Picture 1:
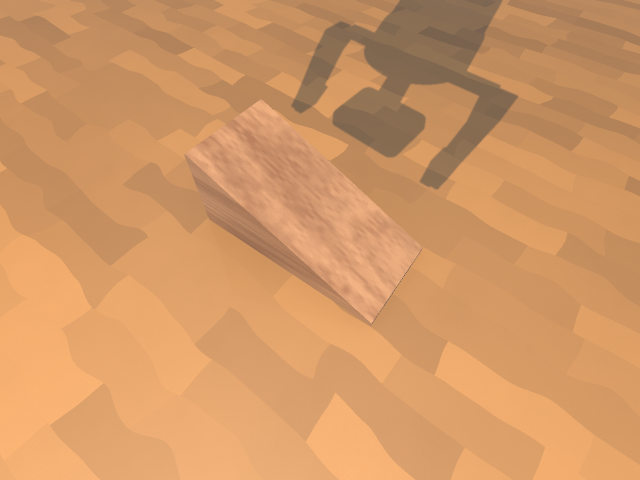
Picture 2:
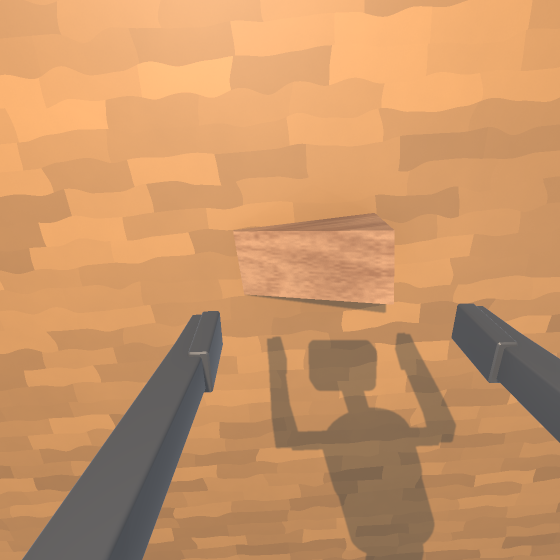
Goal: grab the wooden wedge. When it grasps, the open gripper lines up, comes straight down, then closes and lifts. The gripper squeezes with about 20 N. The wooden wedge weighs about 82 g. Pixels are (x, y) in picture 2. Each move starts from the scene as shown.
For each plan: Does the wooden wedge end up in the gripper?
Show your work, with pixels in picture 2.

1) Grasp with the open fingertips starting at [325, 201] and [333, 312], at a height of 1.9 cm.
Way in: clear.
The fingers overlap it by 1.5 cm from their tips.
Width at the pads: 5.1 cm
Once gripped, the pads press on it head-on.
Weight: about 82 g
Center of mass: [330, 259], 0.0 cm horizontally from the middle of where it's gripped
The pads can hold that.
Answer: Yes.

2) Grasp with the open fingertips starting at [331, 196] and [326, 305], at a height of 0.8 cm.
Way in: clear.
The fingers overlap it by 2.8 cm from their tips.
Width at the pads: 5.2 cm
Once gripped, the pads press on it about 5° from head-on.
Weight: about 82 g
Center of mass: [330, 259], 0.1 cm horizontally from the middle of where it's gripped
The pads can hold that.
Answer: Yes.

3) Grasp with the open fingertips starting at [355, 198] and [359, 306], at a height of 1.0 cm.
Way in: clear.
The fingers overlap it by 3.4 cm from their tips.
Width at the pads: 5.1 cm
Once gripped, the pads press on it head-on.
Weight: about 82 g
Center of mass: [330, 259], 2.1 cm horizontally from the middle of where it's gripped
The pads can hold that.
Answer: Yes.
